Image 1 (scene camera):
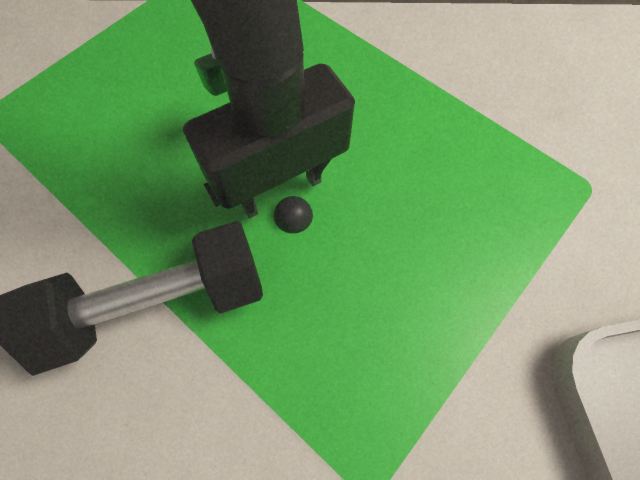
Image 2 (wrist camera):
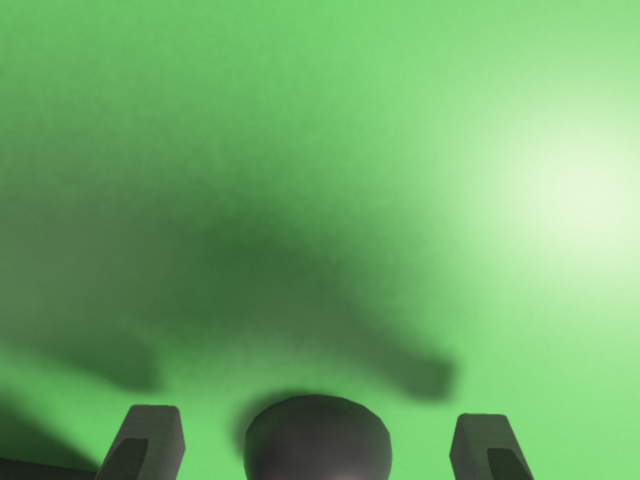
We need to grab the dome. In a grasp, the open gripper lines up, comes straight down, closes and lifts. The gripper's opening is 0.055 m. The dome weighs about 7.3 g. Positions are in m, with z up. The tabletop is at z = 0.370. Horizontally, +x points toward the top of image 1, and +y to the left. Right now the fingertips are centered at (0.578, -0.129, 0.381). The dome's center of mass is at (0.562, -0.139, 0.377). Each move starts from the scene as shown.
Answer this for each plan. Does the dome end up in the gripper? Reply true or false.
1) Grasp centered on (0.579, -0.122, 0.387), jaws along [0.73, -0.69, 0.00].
false
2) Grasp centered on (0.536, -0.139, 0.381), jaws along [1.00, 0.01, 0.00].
false
